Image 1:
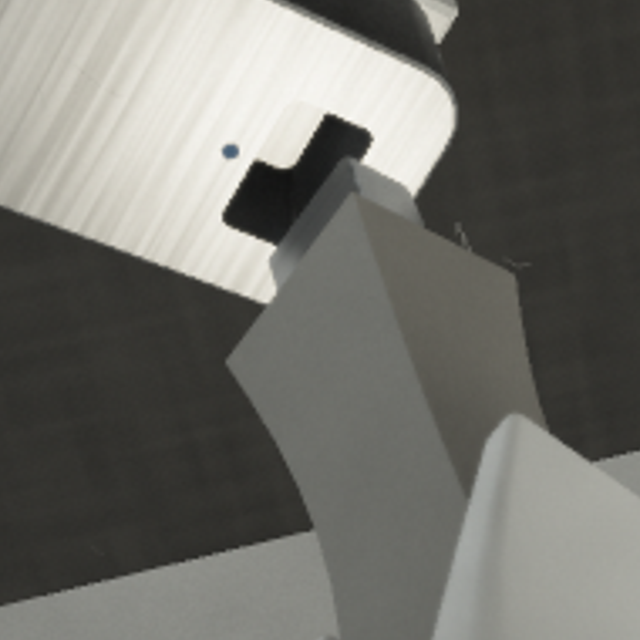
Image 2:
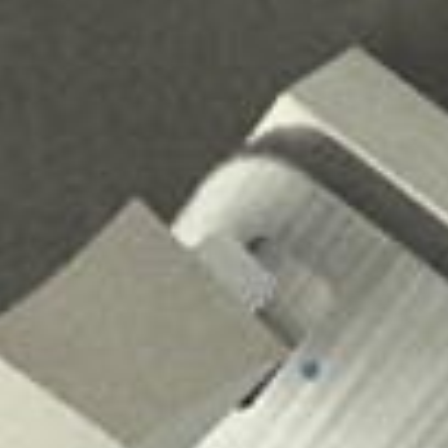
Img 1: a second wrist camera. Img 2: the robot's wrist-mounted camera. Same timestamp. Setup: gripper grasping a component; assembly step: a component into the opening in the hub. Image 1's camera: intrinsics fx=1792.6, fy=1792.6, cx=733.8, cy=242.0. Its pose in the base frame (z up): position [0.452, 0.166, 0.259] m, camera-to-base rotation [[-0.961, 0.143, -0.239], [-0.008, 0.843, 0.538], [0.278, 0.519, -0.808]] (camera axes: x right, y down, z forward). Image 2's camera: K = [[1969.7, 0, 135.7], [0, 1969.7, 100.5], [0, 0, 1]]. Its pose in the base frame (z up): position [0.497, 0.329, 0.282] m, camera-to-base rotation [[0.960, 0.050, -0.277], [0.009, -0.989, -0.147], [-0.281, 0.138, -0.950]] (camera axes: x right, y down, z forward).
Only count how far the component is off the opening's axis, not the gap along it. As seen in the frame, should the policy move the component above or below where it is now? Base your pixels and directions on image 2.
Below

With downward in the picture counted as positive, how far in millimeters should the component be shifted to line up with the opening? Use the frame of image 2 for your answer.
+3.4 mm

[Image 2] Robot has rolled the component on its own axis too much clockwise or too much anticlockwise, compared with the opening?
clockwise

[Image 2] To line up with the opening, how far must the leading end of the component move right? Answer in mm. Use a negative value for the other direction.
+3.6

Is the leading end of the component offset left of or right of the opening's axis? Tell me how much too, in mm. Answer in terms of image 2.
3.6 mm left
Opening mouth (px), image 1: (297, 178)
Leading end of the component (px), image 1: (337, 222)
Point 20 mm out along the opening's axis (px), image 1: (312, 270)
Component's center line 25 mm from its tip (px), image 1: (381, 340)
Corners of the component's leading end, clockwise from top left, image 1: (344, 154), (405, 186), (330, 286), (268, 257)
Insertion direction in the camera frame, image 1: [-0.28, -0.52, 0.81]
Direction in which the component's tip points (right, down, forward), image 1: [-0.36, -0.50, 0.79]
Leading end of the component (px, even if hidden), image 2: (207, 303)
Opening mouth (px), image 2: (250, 324)
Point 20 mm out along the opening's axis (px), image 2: (206, 372)
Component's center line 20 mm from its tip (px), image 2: (141, 350)
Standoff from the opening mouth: 5.3 mm
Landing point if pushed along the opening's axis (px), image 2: (219, 292)
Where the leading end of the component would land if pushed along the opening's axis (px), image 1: (332, 198)

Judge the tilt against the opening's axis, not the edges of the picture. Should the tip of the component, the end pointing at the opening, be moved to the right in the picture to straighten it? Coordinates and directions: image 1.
Yes

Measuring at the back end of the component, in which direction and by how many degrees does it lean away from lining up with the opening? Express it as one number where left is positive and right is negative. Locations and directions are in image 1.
-5°
